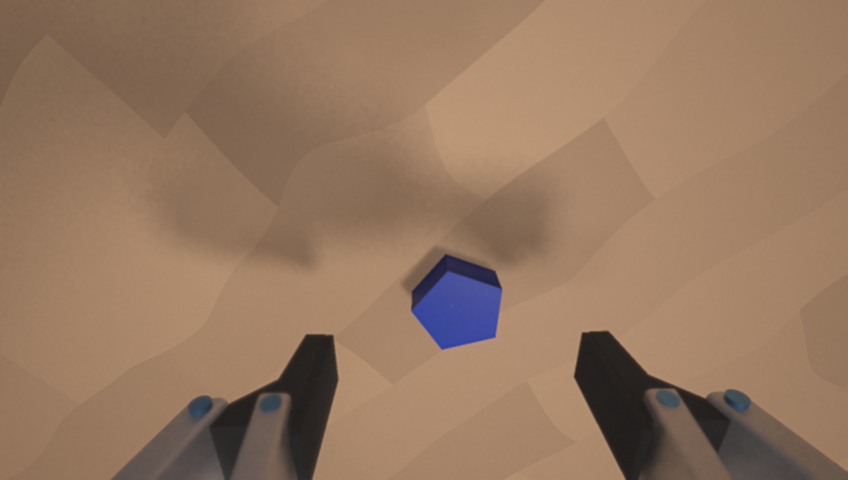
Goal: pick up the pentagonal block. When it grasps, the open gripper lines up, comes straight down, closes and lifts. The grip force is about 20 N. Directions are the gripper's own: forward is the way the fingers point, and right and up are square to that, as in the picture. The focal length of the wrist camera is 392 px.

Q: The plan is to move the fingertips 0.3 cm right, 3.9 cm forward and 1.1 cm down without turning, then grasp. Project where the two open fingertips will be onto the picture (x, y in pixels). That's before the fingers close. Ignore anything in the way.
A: (365, 312) and (543, 310)

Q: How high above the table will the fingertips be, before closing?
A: 1.0 cm

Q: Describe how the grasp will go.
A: It's held firmly, and lifts cleanly.
